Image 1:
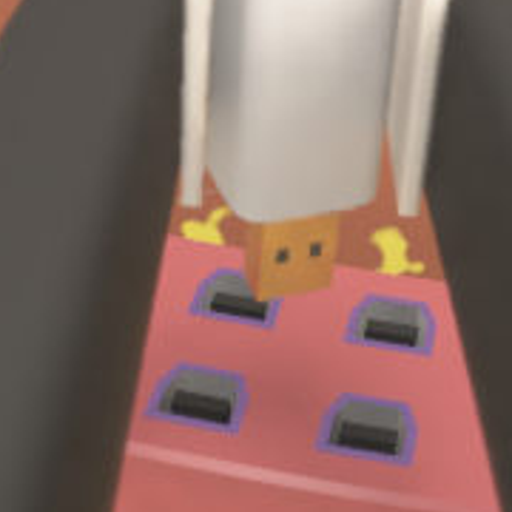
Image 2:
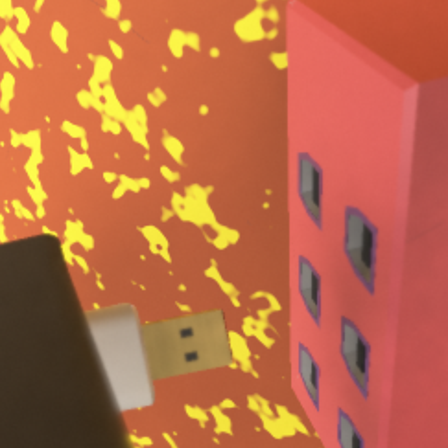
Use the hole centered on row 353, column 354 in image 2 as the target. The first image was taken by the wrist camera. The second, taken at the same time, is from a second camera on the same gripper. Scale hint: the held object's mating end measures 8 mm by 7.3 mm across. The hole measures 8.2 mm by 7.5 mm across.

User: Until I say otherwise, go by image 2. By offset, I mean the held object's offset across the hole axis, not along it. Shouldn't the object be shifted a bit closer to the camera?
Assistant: No

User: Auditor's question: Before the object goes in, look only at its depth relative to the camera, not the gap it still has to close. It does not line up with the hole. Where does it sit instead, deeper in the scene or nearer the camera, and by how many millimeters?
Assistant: Nearer the camera, 4.3 mm

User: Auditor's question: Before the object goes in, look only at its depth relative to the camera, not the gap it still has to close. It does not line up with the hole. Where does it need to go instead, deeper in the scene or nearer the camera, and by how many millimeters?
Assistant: Deeper in the scene, 4.3 mm

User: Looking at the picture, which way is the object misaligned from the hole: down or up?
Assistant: Up

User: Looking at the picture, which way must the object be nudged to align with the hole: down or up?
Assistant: Down

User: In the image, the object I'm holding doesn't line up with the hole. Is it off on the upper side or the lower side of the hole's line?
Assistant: upper
